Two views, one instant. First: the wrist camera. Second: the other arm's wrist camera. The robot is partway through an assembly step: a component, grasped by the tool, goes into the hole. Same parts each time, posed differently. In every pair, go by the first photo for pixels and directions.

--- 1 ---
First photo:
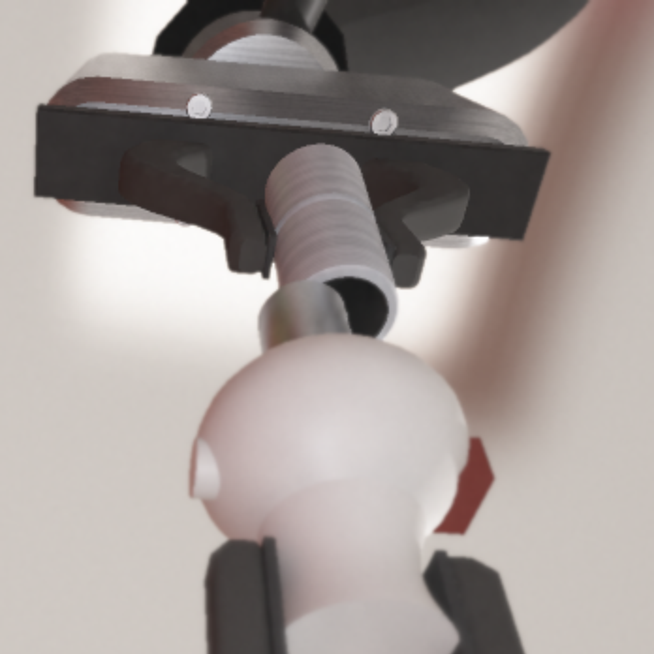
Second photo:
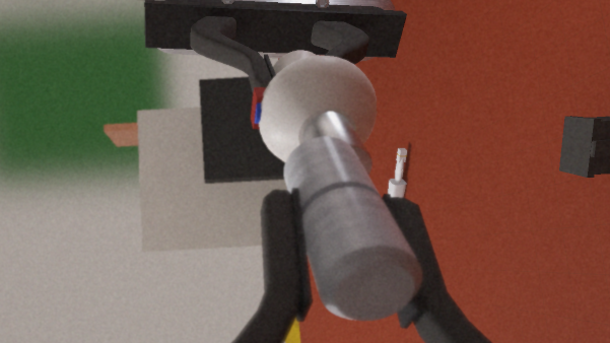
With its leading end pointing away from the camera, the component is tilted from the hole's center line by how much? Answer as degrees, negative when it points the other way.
0

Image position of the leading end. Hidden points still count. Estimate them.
(300,316)

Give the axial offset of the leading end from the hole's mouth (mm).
0.2 mm

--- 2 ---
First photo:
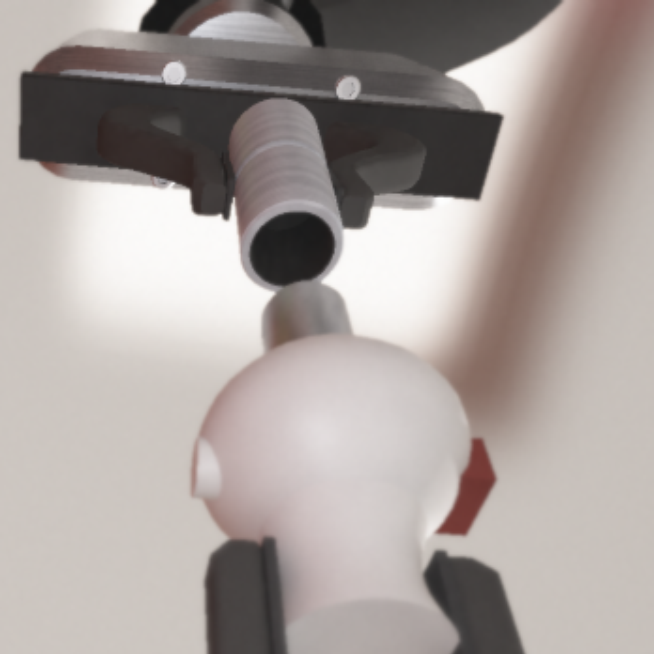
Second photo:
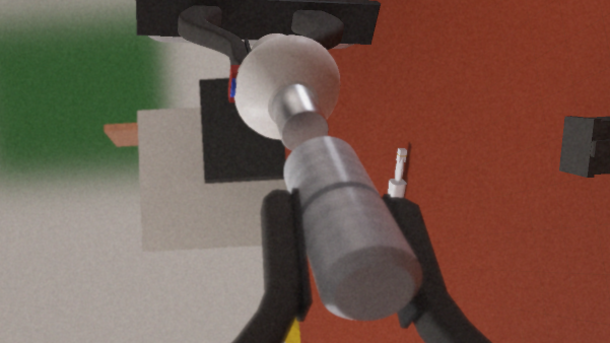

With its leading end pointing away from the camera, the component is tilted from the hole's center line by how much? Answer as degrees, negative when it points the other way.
0

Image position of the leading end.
(303,316)

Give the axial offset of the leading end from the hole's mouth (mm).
15.2 mm

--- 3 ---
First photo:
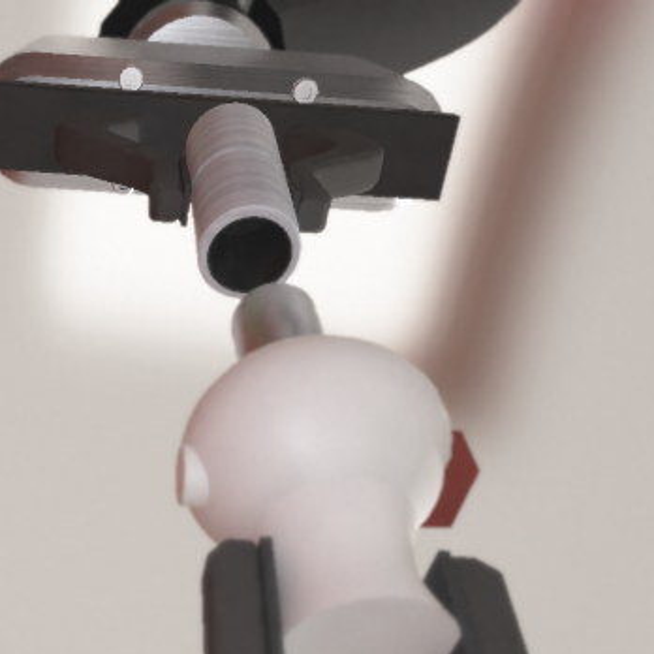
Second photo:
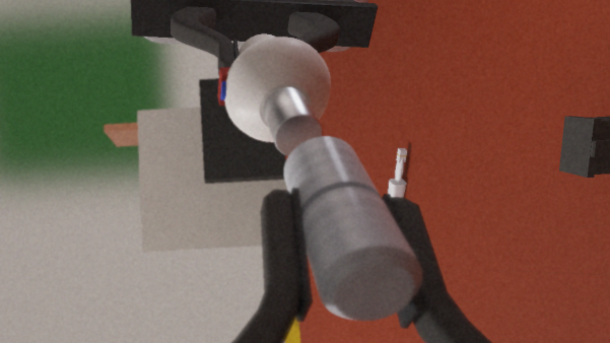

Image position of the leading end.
(272,318)

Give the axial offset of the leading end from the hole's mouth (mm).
13.7 mm
